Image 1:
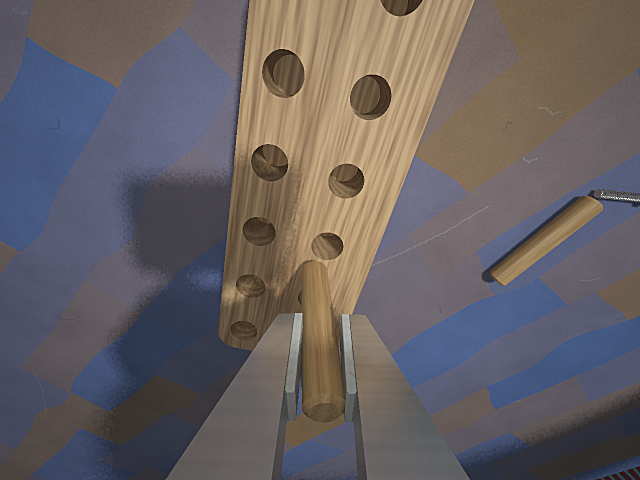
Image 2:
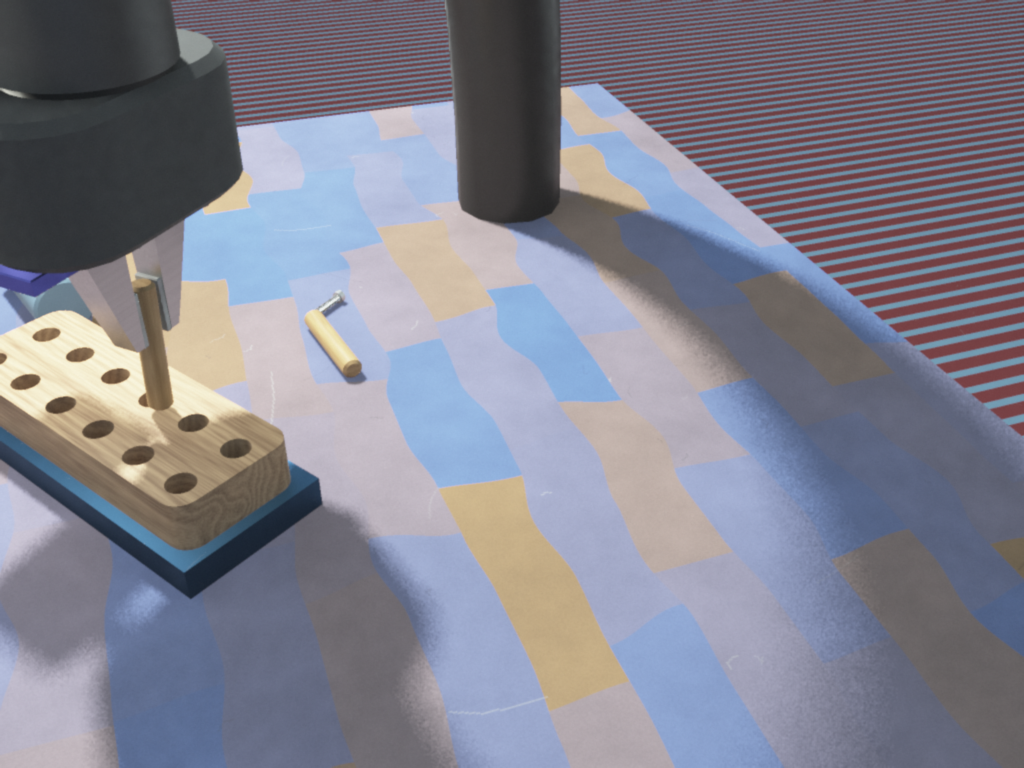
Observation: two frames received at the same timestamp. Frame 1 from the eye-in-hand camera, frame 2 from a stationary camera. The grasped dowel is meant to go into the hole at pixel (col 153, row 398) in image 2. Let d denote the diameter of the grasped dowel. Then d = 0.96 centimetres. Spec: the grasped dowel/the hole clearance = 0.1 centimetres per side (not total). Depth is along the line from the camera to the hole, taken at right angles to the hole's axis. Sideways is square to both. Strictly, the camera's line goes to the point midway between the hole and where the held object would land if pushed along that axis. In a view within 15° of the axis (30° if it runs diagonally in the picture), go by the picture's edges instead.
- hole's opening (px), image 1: [327, 246]
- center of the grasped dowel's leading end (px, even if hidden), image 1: [314, 270]
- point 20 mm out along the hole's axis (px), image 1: [327, 279]
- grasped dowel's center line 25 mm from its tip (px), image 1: [317, 318]
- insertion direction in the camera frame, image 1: [0.02, -0.48, 0.88]
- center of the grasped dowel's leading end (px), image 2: [161, 405]
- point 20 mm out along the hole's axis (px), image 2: [143, 356]
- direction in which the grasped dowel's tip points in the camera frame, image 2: [-0.04, 0.85, 0.52]
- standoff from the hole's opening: 2.5 mm
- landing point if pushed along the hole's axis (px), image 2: [162, 410]
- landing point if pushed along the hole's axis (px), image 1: [314, 266]
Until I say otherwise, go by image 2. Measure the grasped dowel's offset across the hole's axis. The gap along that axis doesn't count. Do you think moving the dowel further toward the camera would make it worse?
Yes
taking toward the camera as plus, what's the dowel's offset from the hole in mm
+9.5 mm
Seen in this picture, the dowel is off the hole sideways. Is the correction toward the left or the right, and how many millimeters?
Toward the left, 2.3 mm
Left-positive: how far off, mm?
-2.3 mm
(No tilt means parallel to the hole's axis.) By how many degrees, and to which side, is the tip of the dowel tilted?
3° to the left
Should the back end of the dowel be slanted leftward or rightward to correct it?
It should be slanted leftward.
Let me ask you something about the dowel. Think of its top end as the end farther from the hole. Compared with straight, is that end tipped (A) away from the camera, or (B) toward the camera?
A
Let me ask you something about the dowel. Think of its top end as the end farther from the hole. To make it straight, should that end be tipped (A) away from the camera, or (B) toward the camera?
B
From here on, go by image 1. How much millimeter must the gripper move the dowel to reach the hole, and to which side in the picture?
4.6 mm to the right
